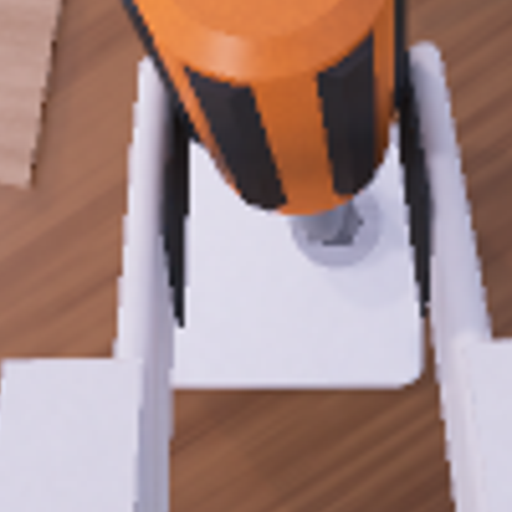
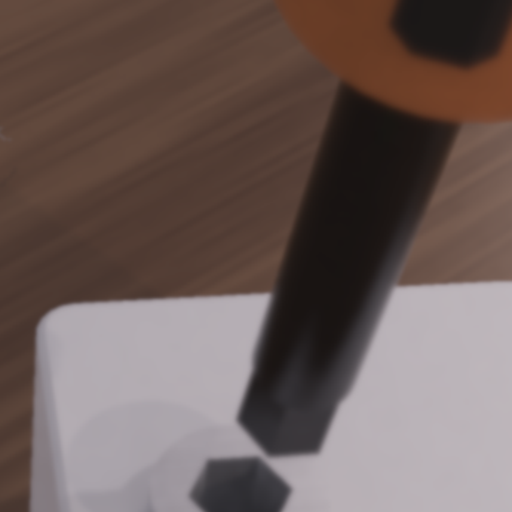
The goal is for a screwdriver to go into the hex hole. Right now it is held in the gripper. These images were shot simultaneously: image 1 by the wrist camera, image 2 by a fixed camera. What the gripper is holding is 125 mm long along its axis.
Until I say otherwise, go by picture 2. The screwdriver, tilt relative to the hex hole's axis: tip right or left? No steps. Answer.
left

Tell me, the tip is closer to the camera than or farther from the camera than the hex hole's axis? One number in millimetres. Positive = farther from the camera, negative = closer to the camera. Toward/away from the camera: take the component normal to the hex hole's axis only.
0.4

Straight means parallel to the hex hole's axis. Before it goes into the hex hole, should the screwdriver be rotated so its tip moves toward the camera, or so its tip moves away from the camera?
It should be rotated so its tip moves toward the camera.

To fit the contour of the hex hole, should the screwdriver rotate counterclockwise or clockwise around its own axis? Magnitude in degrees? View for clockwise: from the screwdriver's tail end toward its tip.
clockwise, 2 deg

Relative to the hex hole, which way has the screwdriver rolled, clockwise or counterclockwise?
counterclockwise

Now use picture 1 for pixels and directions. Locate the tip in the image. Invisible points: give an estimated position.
(319, 219)

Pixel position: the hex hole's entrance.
(336, 222)

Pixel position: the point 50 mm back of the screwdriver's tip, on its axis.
(303, 148)

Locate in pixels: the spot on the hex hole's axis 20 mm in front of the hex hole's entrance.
(337, 222)

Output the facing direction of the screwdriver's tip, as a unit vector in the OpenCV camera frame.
[0.06, 0.37, 0.93]

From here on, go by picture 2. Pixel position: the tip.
(284, 419)

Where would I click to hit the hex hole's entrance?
(240, 492)

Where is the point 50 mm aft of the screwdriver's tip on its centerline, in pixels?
(405, 90)

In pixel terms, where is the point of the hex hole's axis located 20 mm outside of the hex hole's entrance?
(260, 352)

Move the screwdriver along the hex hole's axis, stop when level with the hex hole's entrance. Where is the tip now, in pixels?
(272, 493)

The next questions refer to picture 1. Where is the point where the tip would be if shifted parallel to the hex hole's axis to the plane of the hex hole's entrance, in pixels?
(320, 220)
